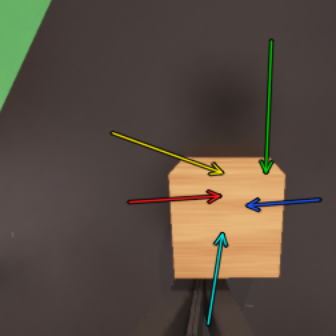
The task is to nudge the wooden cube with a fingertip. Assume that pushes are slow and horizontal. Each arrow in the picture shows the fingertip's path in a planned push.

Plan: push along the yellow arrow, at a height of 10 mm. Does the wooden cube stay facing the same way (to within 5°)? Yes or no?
No
